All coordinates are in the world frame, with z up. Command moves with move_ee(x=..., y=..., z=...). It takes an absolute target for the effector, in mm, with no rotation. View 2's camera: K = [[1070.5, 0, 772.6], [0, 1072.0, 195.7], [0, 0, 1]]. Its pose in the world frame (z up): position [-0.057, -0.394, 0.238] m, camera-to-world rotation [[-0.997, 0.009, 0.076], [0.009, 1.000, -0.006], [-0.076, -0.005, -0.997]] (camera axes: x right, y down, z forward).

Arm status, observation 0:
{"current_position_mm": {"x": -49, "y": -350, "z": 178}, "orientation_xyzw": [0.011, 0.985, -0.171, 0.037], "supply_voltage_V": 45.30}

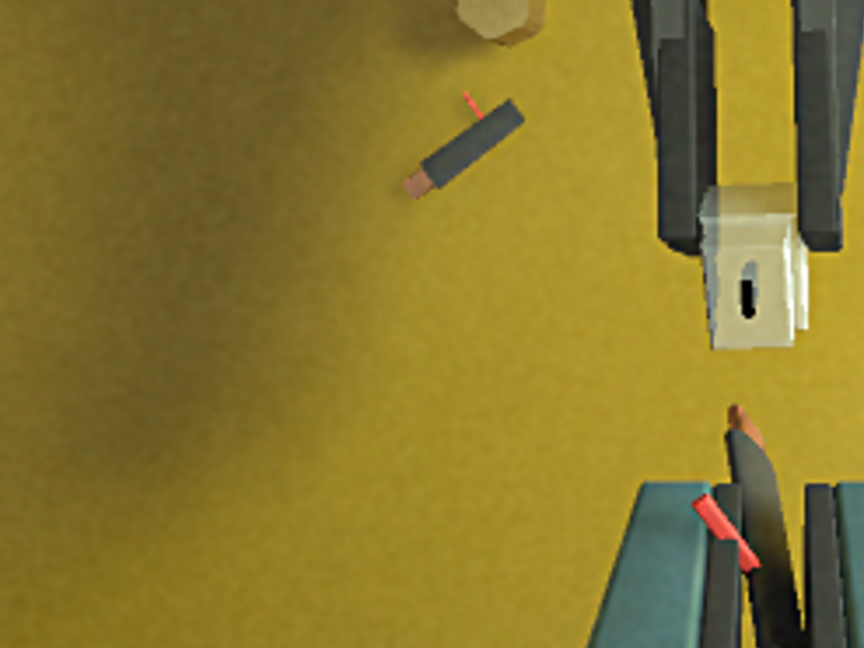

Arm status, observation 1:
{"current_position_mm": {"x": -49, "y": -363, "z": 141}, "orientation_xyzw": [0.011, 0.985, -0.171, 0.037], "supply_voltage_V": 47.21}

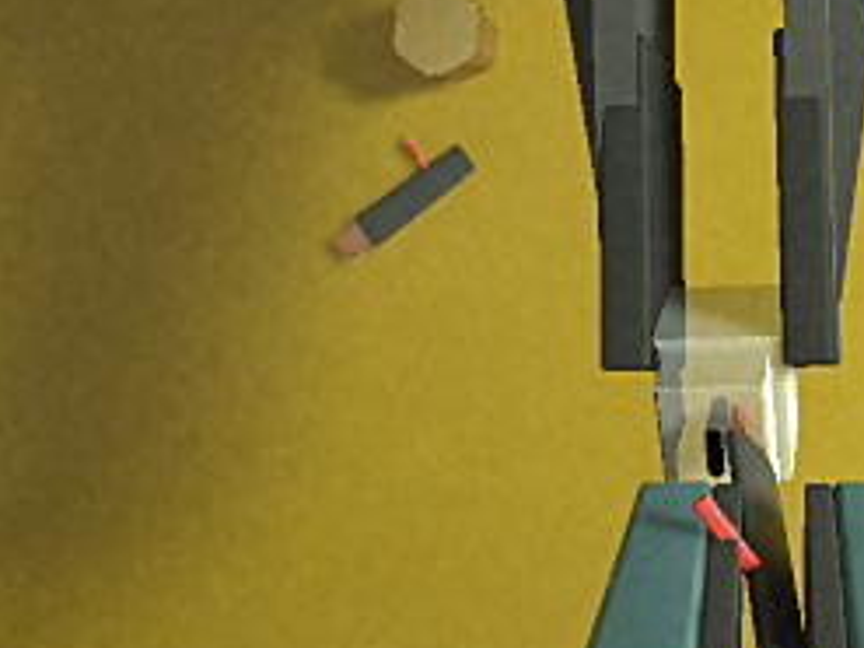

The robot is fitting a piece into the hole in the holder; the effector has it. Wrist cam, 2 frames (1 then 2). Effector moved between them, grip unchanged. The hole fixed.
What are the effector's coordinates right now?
{"x": -49, "y": -363, "z": 141}

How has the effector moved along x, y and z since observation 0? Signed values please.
{"x": 0, "y": -13, "z": -37}

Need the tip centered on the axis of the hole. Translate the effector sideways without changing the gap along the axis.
move_ee(x=-45, y=-359, z=140)

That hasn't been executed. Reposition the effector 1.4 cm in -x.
move_ee(x=-63, y=-363, z=141)
